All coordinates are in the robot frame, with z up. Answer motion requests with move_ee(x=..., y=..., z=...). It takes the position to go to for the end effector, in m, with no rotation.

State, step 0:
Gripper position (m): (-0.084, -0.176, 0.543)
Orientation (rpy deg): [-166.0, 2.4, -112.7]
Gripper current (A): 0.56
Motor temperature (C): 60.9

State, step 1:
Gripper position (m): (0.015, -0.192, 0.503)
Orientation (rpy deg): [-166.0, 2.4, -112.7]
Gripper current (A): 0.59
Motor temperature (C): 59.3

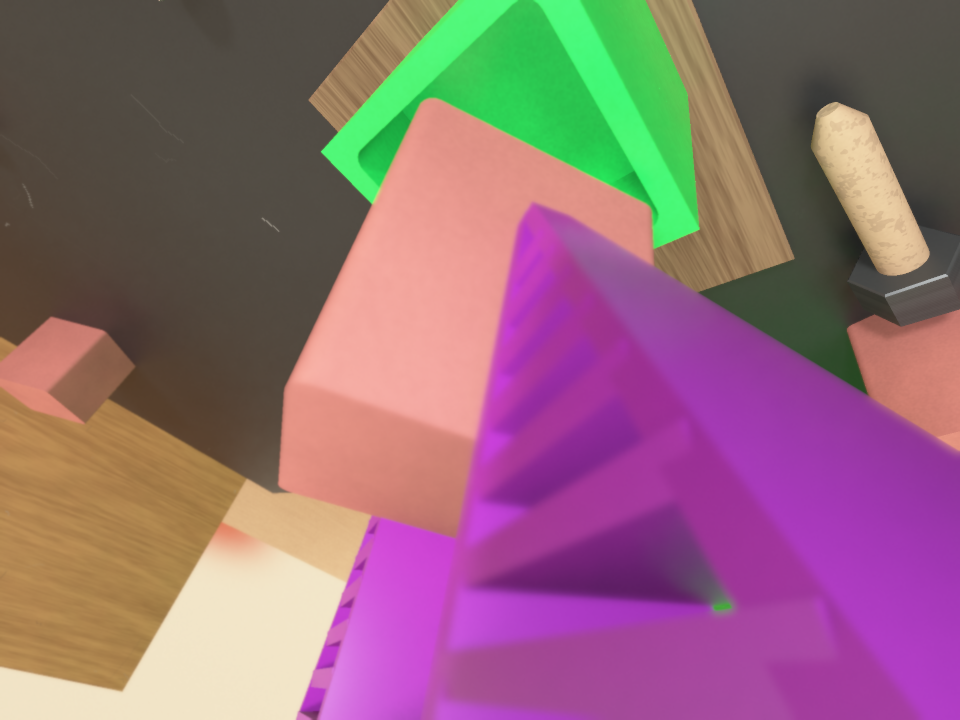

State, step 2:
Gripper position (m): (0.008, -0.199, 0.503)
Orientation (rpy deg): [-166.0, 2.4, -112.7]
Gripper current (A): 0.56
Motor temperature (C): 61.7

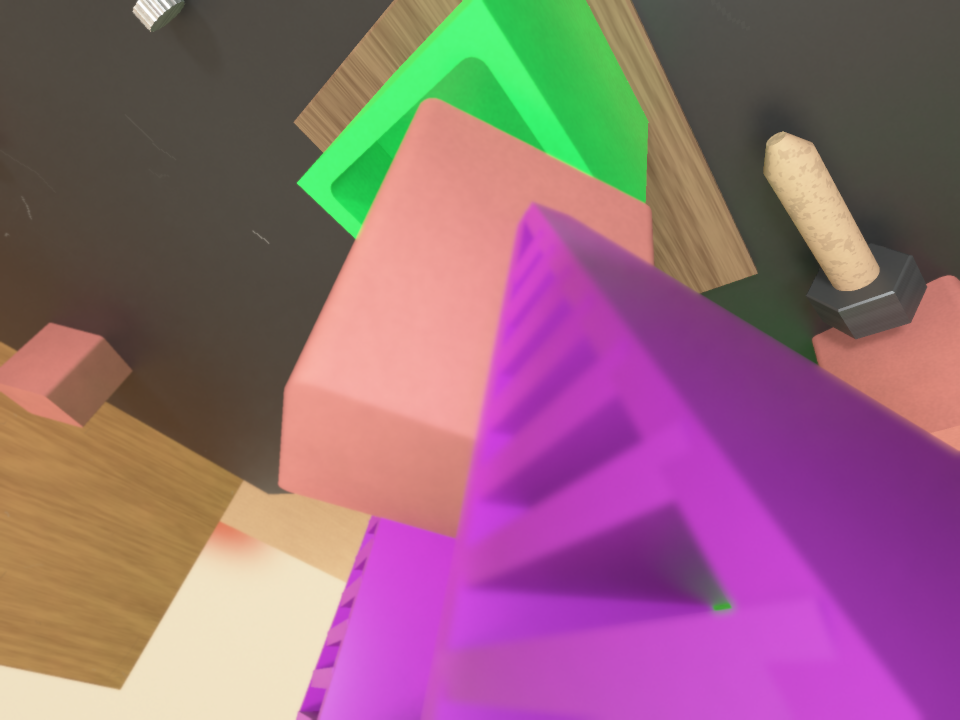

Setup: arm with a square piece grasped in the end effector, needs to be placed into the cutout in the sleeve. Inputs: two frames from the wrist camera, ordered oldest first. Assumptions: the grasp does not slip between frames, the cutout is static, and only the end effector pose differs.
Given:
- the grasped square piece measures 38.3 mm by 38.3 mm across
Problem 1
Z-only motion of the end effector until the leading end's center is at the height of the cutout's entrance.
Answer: move_ee(x=0.008, y=-0.199, z=0.498)
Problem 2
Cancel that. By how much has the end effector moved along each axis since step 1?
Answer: (-0.007, -0.007, 0.000)
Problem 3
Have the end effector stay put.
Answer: move_ee(x=0.008, y=-0.199, z=0.503)
